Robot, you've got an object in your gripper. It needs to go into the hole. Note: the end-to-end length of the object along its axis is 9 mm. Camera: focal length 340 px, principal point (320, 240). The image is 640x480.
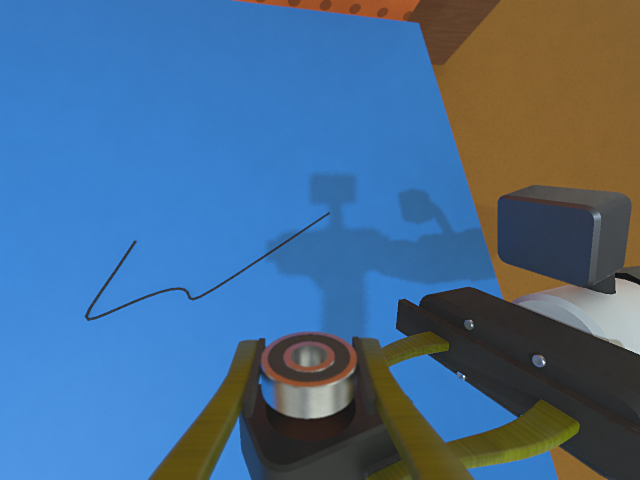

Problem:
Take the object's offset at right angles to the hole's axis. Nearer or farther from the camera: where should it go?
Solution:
farther

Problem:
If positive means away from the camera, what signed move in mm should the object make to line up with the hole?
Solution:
+5.6 mm

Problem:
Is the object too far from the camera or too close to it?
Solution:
Too close to the camera, by 5.6 mm.
